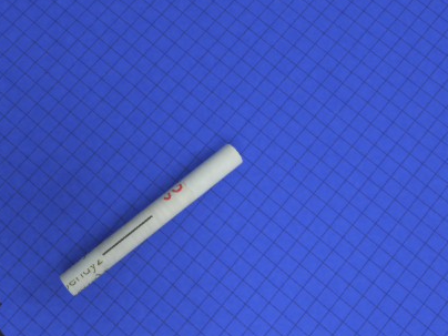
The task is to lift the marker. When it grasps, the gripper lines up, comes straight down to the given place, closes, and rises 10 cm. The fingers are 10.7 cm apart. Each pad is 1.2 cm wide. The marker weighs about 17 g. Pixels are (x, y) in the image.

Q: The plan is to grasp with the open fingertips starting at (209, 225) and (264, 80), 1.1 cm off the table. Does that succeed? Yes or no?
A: No
